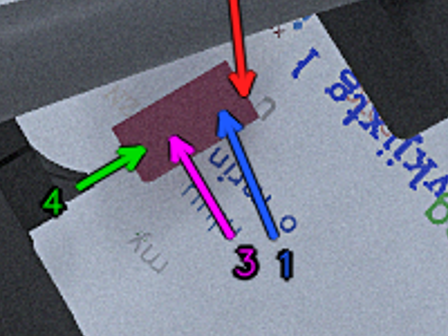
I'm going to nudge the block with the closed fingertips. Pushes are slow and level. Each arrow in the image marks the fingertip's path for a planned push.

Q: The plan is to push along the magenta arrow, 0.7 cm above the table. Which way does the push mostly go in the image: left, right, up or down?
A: up

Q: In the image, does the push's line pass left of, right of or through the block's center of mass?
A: Left of it

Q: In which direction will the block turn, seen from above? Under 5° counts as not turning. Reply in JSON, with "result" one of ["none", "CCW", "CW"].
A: {"result": "CW"}
